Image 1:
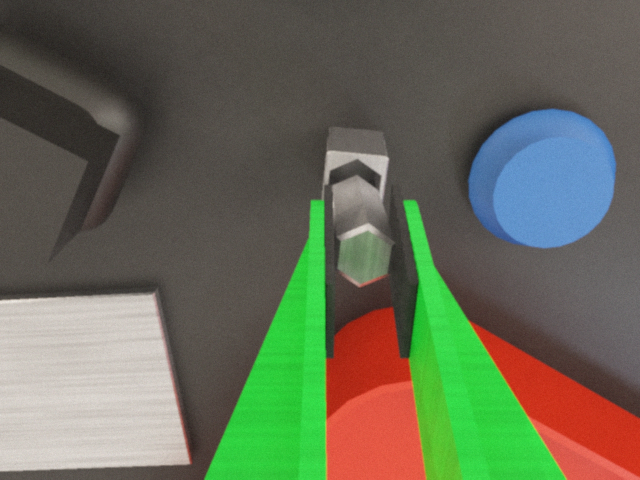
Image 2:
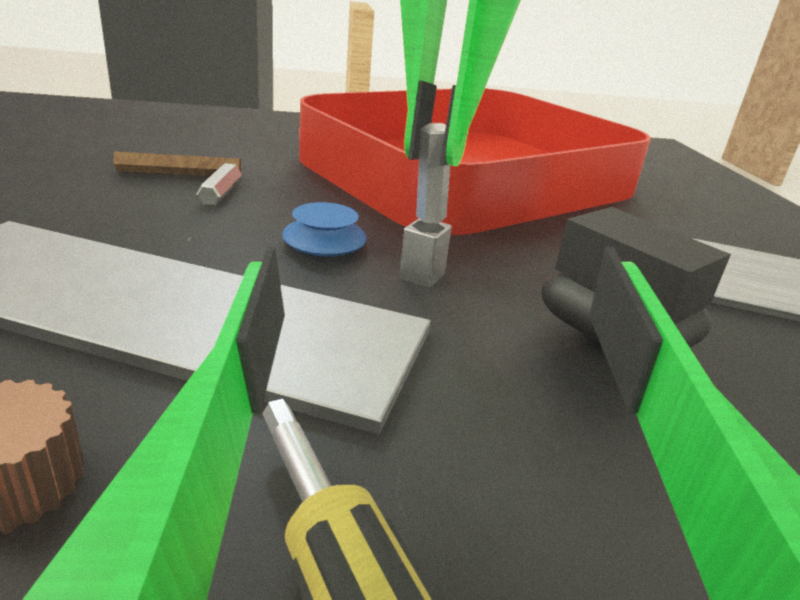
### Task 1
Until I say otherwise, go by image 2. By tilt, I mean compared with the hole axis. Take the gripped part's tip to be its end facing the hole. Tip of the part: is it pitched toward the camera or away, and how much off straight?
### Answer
Away, 4°
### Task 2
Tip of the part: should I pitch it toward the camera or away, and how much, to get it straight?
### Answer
Toward, 4°
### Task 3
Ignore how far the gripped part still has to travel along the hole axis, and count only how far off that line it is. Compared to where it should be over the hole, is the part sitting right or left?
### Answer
right
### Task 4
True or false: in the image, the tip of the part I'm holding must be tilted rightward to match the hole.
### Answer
False
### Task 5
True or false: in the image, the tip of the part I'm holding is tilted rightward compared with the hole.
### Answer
True
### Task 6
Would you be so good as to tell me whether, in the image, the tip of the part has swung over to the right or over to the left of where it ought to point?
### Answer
It has swung 3° over to the right.
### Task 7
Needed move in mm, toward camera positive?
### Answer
1.9 mm
